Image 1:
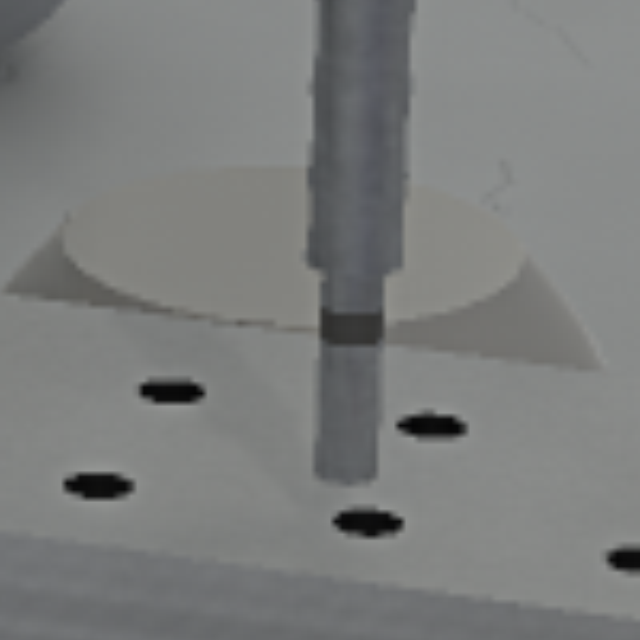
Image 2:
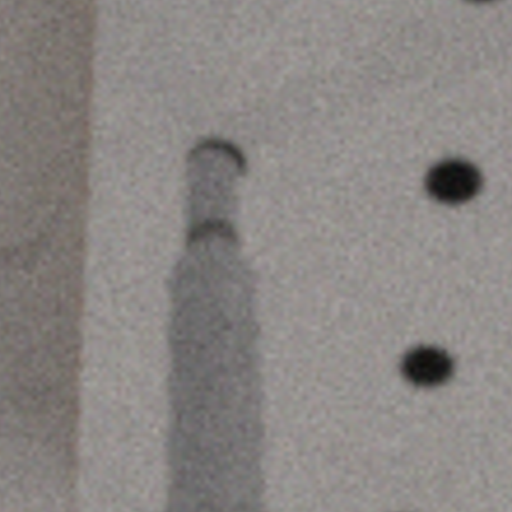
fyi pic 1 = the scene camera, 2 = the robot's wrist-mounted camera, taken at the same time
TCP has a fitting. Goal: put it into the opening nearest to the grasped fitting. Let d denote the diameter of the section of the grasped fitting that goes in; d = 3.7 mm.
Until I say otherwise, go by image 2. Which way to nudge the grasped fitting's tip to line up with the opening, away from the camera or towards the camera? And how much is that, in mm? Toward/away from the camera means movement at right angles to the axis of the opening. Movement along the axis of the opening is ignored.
Away, 1.4 mm

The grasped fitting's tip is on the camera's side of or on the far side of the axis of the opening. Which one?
Camera's side

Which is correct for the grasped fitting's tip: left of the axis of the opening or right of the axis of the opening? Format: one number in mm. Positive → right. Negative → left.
-0.4

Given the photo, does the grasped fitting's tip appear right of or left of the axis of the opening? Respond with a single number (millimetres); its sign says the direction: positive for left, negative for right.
0.4

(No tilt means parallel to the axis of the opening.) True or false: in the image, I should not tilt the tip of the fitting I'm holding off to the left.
True

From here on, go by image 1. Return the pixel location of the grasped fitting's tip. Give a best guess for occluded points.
[345, 475]

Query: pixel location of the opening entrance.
[368, 522]

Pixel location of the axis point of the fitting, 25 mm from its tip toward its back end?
[362, 63]

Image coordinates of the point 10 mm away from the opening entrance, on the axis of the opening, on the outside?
[376, 363]

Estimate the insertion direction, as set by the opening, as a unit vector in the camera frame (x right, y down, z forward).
[-0.05, 0.92, 0.38]

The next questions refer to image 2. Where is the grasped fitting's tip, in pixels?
[211, 170]

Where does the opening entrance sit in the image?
[217, 163]

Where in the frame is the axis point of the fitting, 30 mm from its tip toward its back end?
[216, 459]

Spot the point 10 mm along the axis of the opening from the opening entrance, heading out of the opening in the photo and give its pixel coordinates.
[210, 249]

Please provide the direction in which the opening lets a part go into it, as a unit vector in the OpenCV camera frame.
[0.04, -0.53, 0.85]

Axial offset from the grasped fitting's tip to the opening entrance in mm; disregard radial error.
2.9 mm

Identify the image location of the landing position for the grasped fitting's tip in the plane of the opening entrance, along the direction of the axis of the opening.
[213, 146]

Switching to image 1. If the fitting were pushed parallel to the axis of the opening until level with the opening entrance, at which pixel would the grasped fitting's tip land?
[343, 521]

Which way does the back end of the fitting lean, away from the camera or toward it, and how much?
Away from the camera, 3 degrees.

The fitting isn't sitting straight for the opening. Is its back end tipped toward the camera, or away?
Away
